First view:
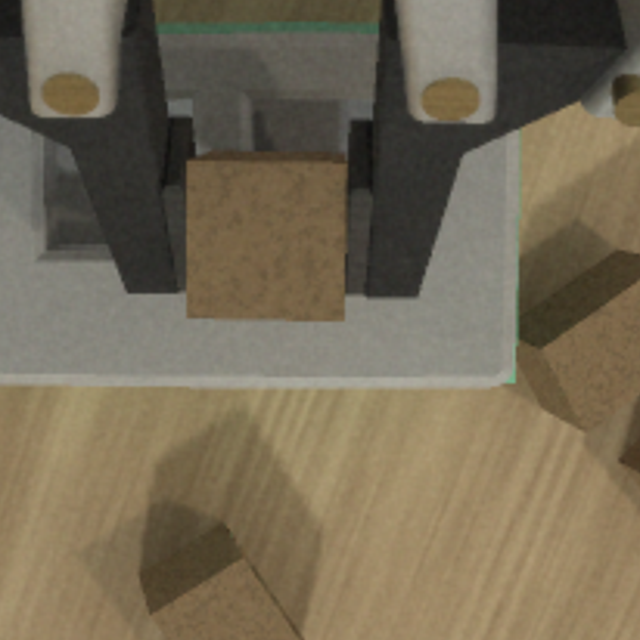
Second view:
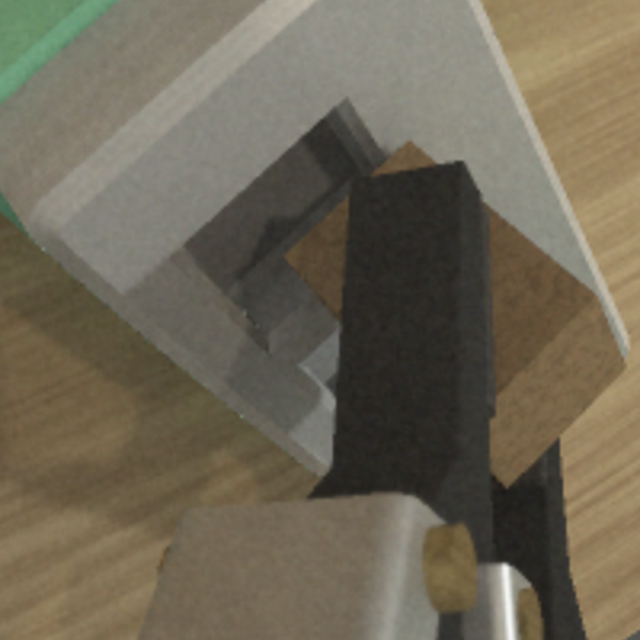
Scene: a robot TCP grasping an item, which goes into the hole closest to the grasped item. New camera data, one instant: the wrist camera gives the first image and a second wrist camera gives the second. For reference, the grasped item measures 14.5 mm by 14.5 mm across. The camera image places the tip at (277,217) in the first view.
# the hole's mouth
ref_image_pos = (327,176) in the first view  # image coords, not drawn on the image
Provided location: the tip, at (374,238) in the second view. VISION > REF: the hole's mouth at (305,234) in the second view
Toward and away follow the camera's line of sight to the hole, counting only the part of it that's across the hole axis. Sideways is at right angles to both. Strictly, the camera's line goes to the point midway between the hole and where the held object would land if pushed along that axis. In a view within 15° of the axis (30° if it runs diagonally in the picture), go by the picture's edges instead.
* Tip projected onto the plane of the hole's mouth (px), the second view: (365,229)
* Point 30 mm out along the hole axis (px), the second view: (541,468)
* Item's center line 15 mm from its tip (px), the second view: (486,341)
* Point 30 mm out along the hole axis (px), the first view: (329,193)
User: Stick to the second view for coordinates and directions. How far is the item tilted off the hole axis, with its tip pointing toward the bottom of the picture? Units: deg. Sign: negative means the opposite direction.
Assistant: 1
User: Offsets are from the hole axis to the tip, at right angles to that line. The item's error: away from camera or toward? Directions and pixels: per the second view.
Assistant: Away from the camera.
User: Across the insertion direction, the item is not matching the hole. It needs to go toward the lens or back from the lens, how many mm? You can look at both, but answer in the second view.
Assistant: Toward the lens, 6 mm.
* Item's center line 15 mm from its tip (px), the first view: (270,232)
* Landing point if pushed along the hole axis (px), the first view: (278,216)
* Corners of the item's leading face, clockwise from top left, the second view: (282,255), (409,139), (455,222), (343,328)
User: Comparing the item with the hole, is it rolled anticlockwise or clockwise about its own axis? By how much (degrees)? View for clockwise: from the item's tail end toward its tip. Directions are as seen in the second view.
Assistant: 1 deg clockwise
